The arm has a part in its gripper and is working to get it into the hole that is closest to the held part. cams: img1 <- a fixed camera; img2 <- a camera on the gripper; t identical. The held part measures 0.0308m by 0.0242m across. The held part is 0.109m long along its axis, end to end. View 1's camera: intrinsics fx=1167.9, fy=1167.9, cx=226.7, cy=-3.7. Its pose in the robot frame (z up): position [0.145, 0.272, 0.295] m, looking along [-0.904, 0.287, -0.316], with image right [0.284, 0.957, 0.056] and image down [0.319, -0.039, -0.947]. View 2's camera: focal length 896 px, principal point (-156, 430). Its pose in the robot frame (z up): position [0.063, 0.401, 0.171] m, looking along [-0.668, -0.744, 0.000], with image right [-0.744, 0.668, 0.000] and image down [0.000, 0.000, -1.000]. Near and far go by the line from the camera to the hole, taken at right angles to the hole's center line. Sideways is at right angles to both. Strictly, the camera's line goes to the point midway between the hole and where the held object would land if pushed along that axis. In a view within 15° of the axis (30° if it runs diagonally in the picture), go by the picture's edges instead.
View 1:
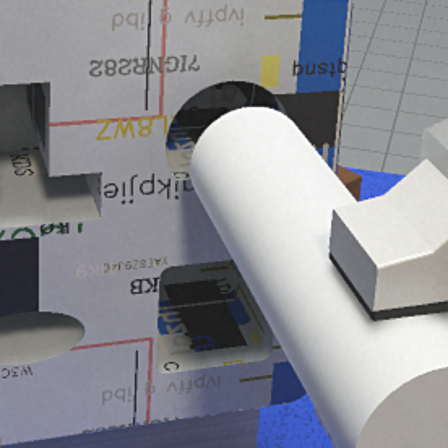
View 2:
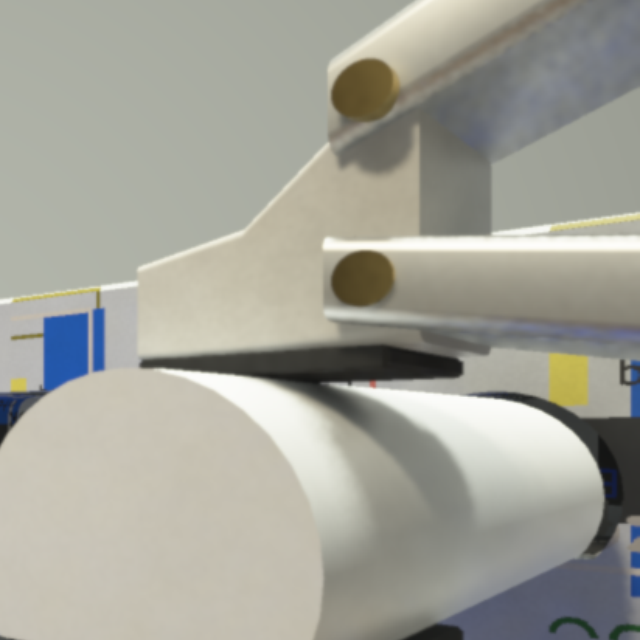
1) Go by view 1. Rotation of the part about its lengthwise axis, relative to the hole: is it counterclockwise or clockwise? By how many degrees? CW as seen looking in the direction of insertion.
0.0°
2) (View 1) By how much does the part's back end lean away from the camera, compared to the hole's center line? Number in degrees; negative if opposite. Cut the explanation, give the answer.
0.0
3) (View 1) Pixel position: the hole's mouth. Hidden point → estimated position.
(228, 140)
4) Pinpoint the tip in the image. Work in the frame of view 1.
(247, 161)
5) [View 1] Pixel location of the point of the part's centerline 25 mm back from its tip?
(279, 208)
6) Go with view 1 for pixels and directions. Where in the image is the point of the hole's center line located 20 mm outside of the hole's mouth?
(251, 174)
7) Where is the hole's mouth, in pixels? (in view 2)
(493, 490)
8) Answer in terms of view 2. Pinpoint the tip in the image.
(481, 493)
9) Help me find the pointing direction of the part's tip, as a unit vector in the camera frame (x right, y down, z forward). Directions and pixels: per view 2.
[0.74, 0.00, 0.67]
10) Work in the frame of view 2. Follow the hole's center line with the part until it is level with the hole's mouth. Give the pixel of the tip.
(502, 489)
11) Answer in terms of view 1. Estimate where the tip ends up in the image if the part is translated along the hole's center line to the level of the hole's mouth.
(233, 139)
